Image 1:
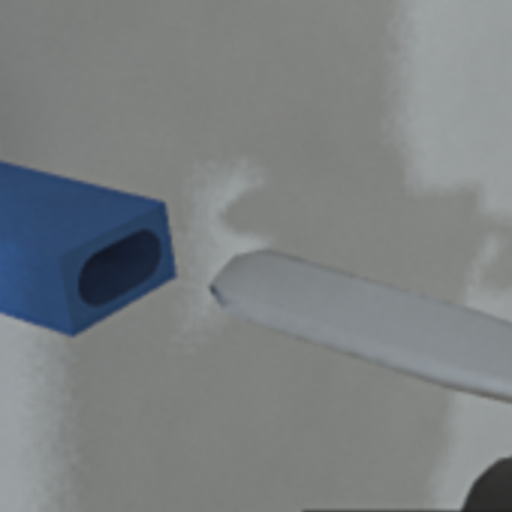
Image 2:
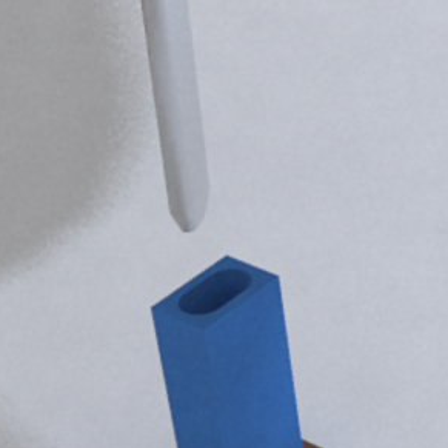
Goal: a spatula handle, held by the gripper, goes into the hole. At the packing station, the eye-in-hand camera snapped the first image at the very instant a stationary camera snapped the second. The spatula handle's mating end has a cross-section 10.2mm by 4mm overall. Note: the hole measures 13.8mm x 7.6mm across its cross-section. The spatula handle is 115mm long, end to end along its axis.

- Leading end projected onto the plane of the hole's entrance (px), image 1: x=138, y=250
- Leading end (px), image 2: x=192, y=222
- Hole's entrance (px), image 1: x=121, y=267
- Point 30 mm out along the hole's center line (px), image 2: x=188, y=127
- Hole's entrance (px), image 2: x=215, y=291
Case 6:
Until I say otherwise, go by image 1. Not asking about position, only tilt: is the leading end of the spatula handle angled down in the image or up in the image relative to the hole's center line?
Up
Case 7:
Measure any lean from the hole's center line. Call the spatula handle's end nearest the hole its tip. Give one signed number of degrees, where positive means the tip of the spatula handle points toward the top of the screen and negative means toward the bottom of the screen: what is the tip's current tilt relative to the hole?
1.6
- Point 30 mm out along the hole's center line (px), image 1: x=302, y=318
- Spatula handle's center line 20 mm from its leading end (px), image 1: x=347, y=312
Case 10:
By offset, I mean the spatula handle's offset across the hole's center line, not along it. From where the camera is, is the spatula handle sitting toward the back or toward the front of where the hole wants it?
back
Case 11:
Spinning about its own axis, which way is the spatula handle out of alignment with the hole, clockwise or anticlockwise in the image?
It's out anticlockwise.
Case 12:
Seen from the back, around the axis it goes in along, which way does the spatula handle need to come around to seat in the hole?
Clockwise
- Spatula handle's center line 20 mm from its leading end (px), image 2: x=177, y=106
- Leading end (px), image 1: x=226, y=274
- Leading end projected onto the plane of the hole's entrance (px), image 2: x=206, y=302
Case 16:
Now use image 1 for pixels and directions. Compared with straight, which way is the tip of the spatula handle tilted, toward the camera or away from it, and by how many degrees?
Away from the camera, 2.0°
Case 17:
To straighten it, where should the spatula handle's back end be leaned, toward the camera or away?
It should be leaned away from the camera.
